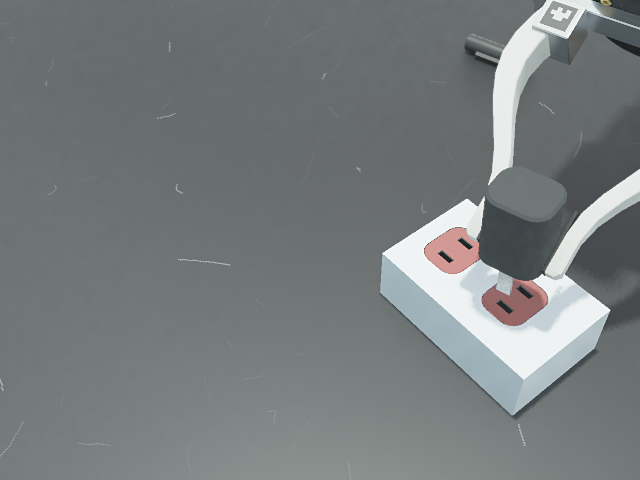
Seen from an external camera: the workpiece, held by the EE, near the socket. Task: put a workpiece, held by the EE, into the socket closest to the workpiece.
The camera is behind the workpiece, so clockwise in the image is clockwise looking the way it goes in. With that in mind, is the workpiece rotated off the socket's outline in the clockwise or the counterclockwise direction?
It's rotated off in the counterclockwise direction.
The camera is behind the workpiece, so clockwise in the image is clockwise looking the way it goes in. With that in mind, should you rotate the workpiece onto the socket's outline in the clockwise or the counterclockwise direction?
Rotate it in the clockwise direction.
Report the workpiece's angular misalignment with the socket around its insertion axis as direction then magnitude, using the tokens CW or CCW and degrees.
CCW 14
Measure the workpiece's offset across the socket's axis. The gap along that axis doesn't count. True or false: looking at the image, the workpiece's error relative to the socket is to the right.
False
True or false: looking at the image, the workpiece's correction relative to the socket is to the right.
True
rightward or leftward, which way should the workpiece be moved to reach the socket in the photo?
rightward
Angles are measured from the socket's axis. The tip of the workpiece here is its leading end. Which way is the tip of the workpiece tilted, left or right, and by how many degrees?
Right, 3 degrees
